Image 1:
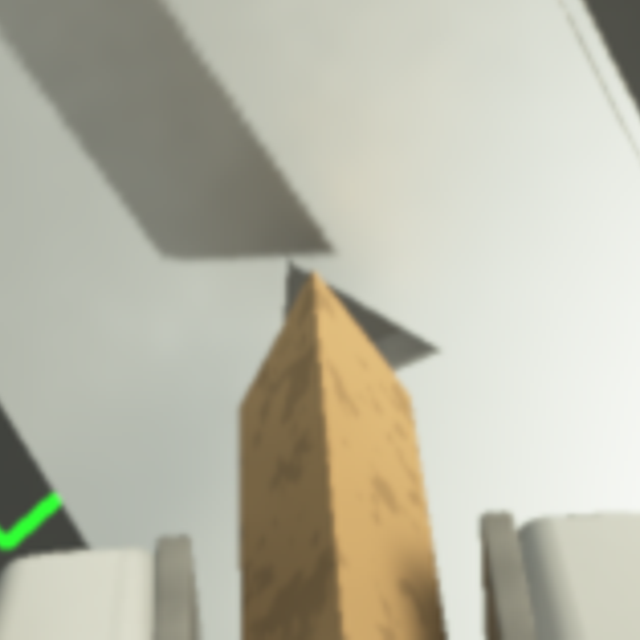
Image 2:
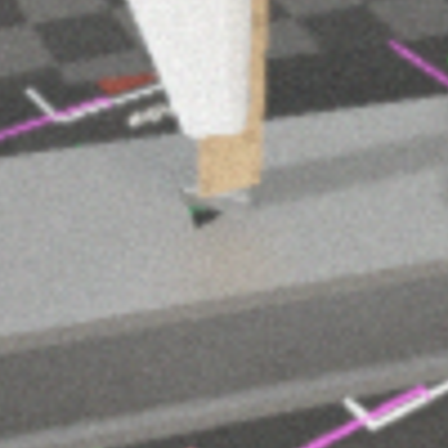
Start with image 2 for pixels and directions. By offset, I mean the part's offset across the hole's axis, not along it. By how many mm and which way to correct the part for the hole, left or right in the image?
1.9 mm left

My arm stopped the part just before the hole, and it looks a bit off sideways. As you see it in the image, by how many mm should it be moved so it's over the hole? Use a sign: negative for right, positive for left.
+1.9 mm

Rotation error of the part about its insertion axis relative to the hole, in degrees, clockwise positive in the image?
+22

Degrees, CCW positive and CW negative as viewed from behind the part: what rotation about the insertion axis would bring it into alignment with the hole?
22°

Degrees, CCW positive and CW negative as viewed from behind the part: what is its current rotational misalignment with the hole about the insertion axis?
-22°
